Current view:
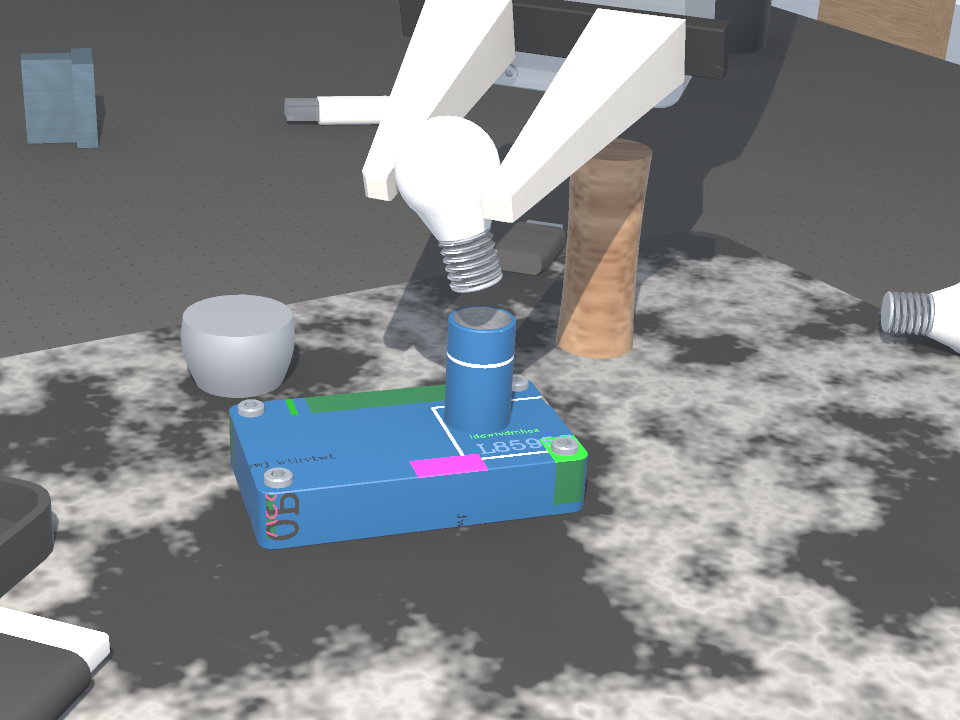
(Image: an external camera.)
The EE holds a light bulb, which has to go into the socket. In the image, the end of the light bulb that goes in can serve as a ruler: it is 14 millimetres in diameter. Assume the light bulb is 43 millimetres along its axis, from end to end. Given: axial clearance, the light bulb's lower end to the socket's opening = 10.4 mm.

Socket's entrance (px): (482, 318)
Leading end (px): (477, 282)
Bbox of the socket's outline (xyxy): [453, 306, 511, 329]
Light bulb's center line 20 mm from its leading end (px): (457, 208)
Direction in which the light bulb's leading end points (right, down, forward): [0.24, 0.91, 0.35]
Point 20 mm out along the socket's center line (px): (486, 244)
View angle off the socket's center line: 67.1°
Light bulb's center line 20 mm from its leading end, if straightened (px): (480, 207)
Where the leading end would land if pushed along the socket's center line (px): (475, 320)
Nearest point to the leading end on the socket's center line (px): (484, 280)

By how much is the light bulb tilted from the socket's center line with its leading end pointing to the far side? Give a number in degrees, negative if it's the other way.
-3.1

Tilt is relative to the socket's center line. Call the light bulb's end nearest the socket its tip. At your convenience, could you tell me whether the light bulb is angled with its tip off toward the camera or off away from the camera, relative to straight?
Toward

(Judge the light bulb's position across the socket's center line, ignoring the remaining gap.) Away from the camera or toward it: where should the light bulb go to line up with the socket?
Away from it

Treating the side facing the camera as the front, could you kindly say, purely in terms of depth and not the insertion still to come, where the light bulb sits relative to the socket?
In front of it

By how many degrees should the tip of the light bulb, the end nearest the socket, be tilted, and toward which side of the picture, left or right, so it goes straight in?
16.7° to the left

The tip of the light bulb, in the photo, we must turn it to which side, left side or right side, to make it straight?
left

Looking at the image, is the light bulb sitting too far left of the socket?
Yes

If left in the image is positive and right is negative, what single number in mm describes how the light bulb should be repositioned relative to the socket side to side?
-2 mm
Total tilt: 16.9°
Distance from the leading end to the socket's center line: 3 mm
